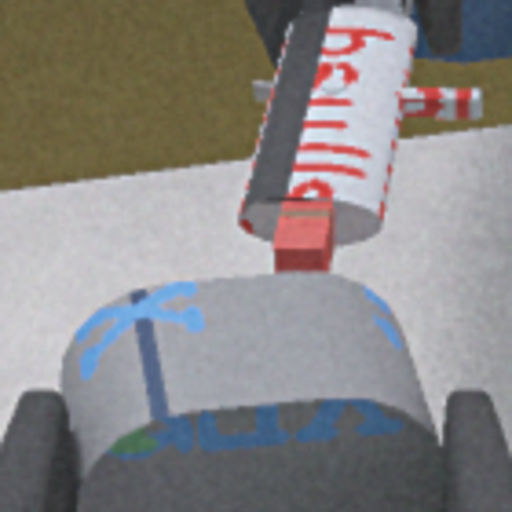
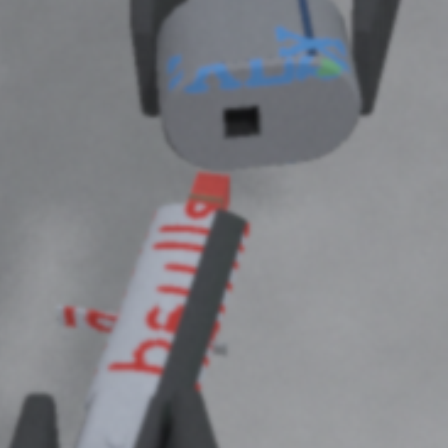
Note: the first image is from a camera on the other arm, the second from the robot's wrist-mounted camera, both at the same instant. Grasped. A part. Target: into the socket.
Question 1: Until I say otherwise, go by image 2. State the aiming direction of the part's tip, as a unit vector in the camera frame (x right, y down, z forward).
[0.23, -0.76, 0.60]
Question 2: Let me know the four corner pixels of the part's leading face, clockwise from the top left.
(198, 170), (230, 175), (230, 200), (198, 196)
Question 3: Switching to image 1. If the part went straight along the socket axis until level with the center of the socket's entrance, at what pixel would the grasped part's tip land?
(325, 359)
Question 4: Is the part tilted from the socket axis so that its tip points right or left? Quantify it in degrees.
16 degrees left
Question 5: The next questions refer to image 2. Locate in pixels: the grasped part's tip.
(214, 186)
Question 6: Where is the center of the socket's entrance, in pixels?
(241, 122)
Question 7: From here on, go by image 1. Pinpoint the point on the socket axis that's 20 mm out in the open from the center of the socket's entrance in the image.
(231, 224)
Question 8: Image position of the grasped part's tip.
(299, 268)
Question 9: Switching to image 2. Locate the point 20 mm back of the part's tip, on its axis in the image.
(176, 296)
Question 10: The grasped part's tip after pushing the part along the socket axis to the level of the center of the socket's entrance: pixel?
(207, 123)
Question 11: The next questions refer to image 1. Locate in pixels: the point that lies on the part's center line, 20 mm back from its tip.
(329, 136)
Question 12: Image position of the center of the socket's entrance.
(267, 367)
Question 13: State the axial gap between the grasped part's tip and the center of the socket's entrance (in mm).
12.3
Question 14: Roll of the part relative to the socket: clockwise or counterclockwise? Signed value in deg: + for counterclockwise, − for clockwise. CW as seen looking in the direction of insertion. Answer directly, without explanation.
-3
